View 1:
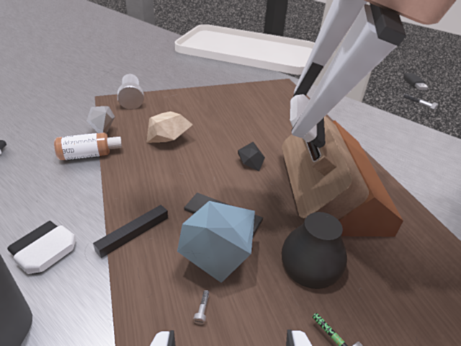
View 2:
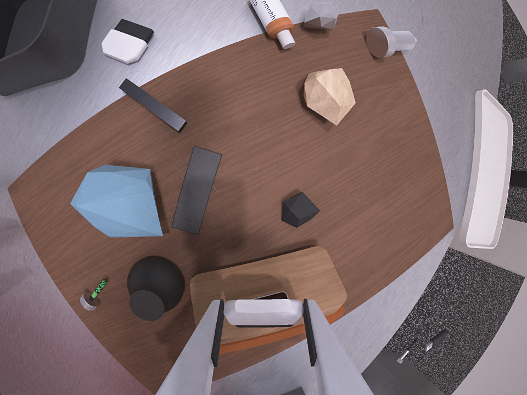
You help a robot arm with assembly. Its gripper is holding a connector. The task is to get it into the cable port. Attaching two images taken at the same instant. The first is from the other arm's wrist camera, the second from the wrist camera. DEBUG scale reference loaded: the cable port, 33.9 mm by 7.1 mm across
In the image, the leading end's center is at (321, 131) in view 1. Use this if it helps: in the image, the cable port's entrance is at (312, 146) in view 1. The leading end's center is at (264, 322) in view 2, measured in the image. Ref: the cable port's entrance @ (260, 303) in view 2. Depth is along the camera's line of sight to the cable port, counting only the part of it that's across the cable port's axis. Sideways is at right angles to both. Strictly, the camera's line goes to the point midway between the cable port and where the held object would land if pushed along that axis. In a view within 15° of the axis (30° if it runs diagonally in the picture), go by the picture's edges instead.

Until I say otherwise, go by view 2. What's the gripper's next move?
Roll the connector 15° anticlockwise, as seen from its tail end. Shift the connector 1.8 mm to the left and 13.8 mm away from the viewer. Then slide it straight in.
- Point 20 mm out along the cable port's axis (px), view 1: (295, 132)
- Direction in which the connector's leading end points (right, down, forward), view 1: [0.75, 0.49, 0.44]
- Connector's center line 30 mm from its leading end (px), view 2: (263, 307)
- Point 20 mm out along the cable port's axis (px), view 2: (259, 292)
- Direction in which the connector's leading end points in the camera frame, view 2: [0.02, 0.68, 0.74]
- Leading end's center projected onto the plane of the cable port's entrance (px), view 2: (264, 324)
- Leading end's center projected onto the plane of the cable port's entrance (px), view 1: (326, 136)
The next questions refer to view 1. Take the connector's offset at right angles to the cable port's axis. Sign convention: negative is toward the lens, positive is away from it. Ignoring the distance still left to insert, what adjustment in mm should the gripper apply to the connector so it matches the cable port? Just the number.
4.9
